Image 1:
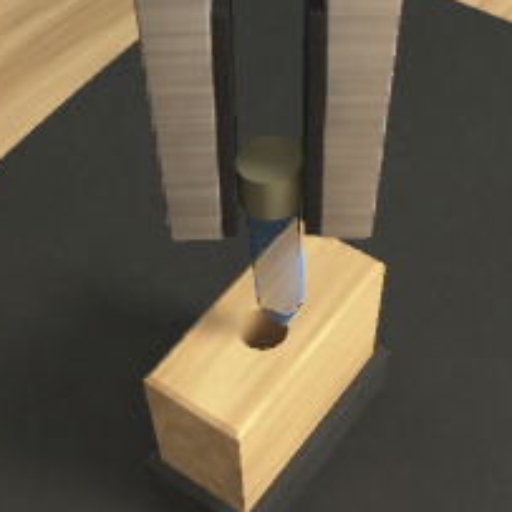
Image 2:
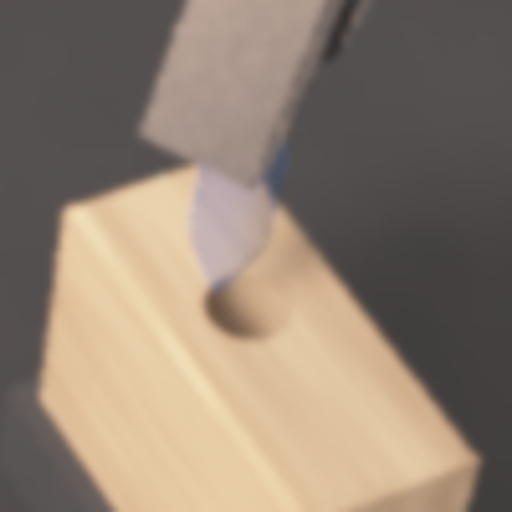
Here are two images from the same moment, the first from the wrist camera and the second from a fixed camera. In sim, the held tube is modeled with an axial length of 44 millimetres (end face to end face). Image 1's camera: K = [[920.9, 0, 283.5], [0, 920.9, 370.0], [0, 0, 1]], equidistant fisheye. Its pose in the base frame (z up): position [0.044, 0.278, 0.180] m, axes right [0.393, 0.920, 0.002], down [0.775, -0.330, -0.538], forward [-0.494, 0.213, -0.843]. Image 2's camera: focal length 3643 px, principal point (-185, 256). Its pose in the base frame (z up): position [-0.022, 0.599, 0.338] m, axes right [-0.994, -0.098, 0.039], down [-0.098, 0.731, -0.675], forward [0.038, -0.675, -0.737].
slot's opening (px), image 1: (262, 328)
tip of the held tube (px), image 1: (282, 321)
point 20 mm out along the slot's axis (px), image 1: (260, 266)
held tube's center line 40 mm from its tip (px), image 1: (270, 176)
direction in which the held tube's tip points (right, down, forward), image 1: [0.05, 0.54, 0.84]
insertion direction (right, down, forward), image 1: [0.00, 0.54, 0.84]
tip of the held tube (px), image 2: (218, 283)
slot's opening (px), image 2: (247, 306)
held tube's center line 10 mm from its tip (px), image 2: (230, 220)
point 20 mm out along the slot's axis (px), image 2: (270, 187)
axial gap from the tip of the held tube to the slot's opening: 6.2 mm
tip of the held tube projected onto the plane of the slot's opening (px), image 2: (211, 320)
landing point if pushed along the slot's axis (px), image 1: (282, 339)
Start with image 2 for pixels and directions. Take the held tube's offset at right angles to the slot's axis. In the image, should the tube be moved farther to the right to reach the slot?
Yes
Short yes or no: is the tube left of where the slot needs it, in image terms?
Yes
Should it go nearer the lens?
No
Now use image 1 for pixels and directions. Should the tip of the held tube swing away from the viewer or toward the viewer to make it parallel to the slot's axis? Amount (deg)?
away, 0.2°
